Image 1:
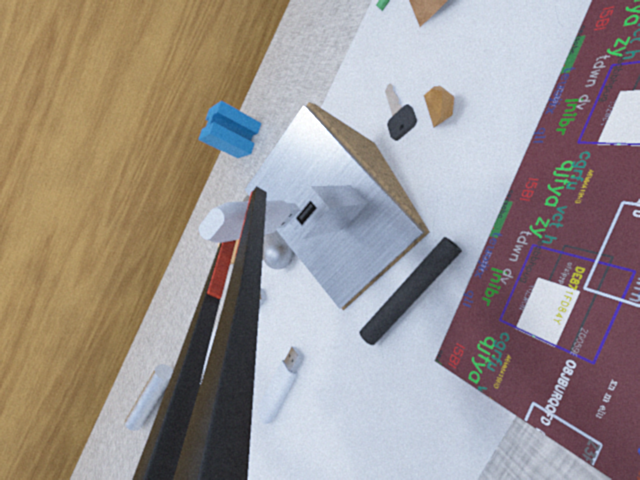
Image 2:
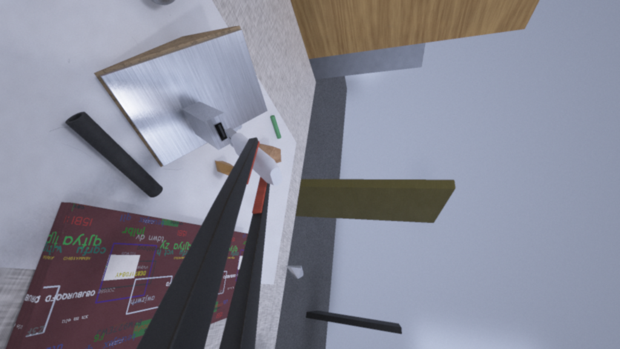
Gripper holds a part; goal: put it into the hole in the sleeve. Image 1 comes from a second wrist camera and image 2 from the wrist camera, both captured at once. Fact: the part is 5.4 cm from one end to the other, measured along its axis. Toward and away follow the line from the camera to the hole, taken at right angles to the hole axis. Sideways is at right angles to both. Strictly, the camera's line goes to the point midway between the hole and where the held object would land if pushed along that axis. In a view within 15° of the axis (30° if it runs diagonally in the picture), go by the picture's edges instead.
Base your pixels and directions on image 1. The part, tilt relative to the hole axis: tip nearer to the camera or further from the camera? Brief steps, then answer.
Tip at (289, 215)
50 mm back along its center line: (219, 223)
If it were straight, that would be at (205, 226)
The difference has a component of 13.5 px nearer to the camera
At about 2.08 px/mm, that's 13.5 / 2.08 = 6.5 mm
Its back end leans asin(6.5 / 50) = 7° that way, so its tip points further from the camera
Answer: further

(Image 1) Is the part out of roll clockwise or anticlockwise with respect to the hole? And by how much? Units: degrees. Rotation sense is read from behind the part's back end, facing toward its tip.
0°

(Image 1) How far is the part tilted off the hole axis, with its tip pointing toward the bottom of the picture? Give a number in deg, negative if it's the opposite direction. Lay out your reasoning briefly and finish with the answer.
Tip at (289, 215)
50 mm back along its center line: (219, 223)
If it were straight, that would be at (205, 226)
The difference has a component of 1.5 px toward the top of the picture
At about 2.95 px/mm, that's 1.5 / 2.95 = 0.5 mm
Its back end leans asin(0.5 / 50) = 1° that way, so its tip points toward the bottom of the picture
Answer: 1
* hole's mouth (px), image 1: (306, 213)
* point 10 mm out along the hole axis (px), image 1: (294, 214)
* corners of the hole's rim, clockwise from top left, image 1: (310, 200), (317, 208), (301, 226), (295, 218)
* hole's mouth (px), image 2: (221, 131)
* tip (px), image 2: (230, 136)
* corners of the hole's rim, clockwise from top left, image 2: (214, 125), (220, 121), (228, 137), (221, 141)
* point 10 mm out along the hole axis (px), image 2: (228, 135)
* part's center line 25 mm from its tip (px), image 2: (249, 152)
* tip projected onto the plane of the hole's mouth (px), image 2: (221, 131)
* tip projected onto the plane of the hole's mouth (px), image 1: (305, 213)

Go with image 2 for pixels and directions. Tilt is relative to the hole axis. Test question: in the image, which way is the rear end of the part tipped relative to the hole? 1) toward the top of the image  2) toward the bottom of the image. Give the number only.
2

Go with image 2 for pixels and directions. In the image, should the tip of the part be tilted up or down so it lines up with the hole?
down
